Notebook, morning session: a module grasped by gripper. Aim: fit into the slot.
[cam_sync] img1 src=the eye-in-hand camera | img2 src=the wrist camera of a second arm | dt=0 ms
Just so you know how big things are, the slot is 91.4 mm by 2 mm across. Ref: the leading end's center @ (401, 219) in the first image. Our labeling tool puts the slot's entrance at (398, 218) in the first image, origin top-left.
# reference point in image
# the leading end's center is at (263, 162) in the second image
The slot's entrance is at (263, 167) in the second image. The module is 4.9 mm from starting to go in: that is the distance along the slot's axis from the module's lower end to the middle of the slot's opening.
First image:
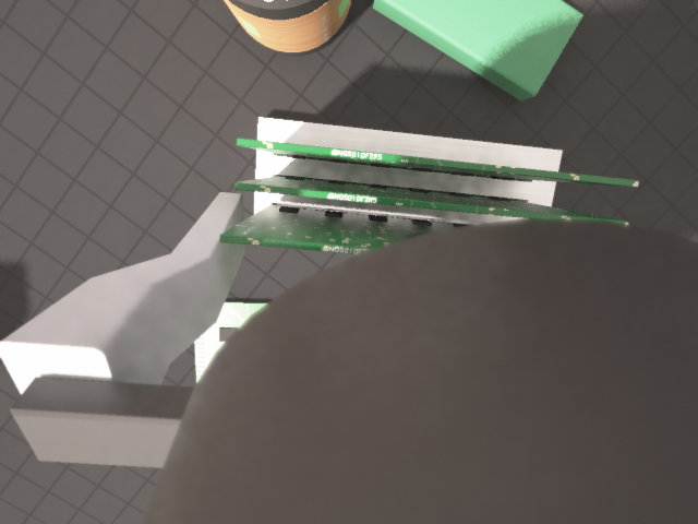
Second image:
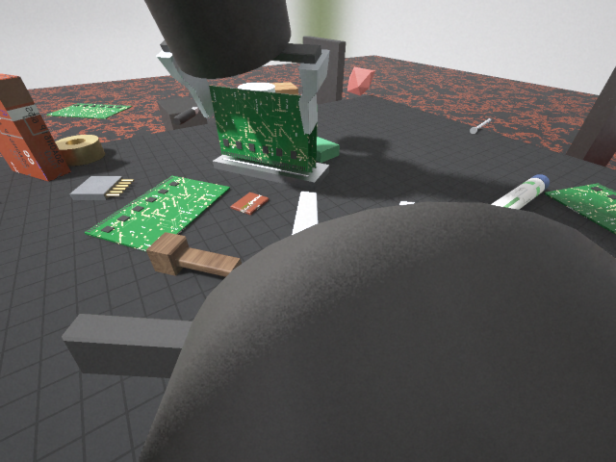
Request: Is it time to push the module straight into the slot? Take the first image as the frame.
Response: Yes. It's lined up and straight, so slide it straight in.
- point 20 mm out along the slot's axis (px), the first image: (407, 225)
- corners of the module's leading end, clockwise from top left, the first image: (277, 205), (521, 229), (520, 233), (276, 210)
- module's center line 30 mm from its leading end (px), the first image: (415, 233)
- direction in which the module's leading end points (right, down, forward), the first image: [-0.04, -0.22, 0.97]
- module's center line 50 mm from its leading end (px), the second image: (257, 105)
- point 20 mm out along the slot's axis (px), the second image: (261, 146)
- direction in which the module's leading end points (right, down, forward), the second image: [0.00, 0.79, 0.62]
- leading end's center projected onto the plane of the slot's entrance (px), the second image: (263, 167)
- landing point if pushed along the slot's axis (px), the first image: (399, 218)
